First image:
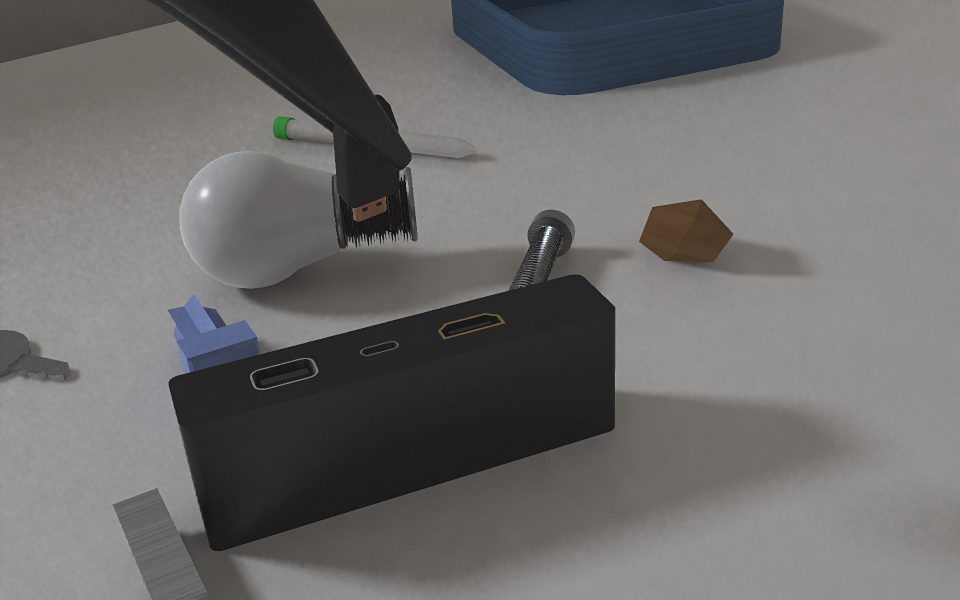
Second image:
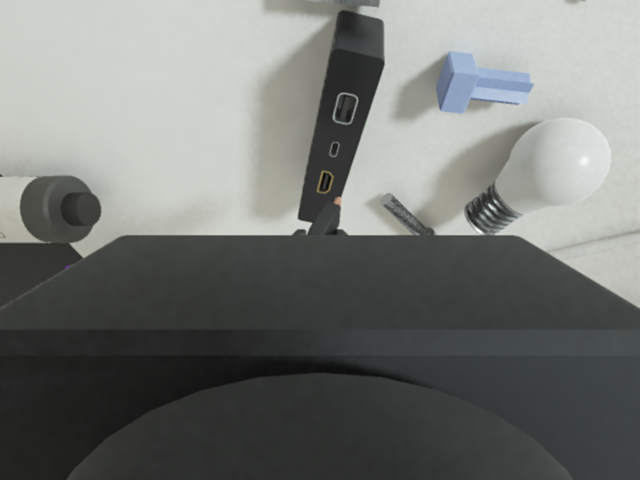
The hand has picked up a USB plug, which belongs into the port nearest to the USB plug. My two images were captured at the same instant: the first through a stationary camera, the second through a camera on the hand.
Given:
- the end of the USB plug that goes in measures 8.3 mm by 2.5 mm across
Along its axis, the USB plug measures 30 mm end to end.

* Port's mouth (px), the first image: (379, 348)
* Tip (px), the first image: (369, 214)
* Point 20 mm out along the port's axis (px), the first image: (370, 276)
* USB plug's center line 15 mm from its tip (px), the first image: (367, 164)
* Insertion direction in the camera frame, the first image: [0.06, 0.86, 0.50]
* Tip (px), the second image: (338, 203)
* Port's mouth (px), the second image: (334, 149)
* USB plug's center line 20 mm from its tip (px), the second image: (321, 232)
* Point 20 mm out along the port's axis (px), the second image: (331, 176)
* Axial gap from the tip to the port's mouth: 33.0 mm
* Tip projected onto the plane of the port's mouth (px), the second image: (343, 156)
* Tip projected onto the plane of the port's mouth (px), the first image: (384, 335)
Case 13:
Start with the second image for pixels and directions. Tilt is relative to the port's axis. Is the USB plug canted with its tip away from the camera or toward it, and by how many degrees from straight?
Tip away from the camera, 3.9°
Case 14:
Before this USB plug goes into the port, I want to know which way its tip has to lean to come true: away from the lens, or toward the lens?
Toward the lens
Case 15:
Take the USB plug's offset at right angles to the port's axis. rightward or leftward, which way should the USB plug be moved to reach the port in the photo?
leftward
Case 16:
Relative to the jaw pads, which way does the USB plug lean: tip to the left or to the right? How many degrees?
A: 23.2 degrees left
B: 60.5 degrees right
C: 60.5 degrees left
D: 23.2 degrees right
D
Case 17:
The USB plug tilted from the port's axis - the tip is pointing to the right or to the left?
Right
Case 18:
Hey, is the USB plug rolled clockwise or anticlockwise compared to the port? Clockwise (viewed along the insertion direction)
Anticlockwise
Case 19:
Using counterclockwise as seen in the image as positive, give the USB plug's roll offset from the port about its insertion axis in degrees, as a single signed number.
10.3
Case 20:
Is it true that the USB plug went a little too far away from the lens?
Yes
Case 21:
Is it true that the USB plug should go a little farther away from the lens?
No
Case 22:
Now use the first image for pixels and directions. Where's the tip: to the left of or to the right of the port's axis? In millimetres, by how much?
Right, 1.7 mm
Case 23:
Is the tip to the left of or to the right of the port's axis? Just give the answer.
Right
